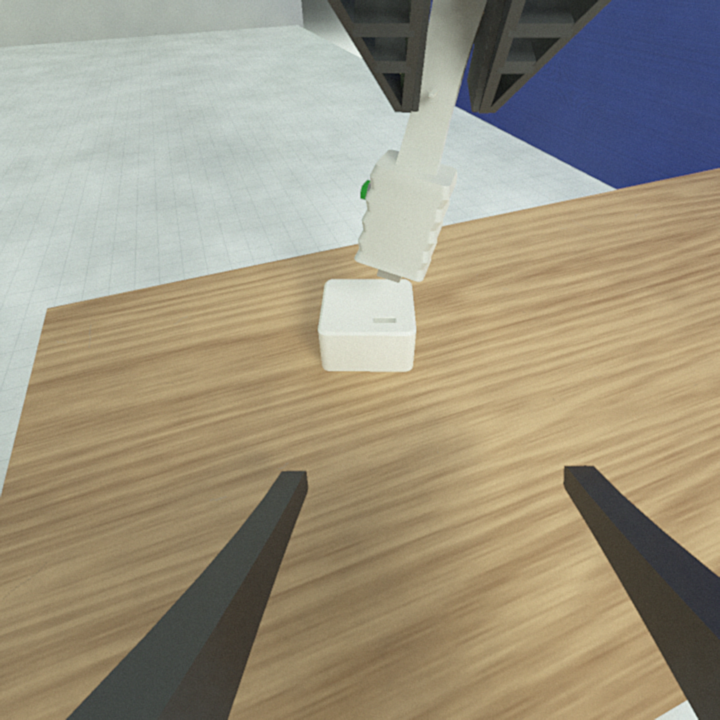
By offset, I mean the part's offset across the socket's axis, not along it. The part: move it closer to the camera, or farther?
Farther

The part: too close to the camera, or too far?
Too close

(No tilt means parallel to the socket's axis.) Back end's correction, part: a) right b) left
b

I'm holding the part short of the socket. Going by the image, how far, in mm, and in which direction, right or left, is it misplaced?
1.2 mm, right

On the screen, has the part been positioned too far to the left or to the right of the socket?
It has been positioned too far to the right.

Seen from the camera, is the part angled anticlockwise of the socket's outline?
No

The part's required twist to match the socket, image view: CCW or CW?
CCW

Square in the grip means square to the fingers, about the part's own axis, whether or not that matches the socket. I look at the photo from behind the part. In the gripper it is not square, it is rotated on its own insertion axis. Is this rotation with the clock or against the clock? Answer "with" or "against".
with

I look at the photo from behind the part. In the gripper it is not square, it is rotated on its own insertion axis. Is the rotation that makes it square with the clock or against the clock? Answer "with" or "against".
against

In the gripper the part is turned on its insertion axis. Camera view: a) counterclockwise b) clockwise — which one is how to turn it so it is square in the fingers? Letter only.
a
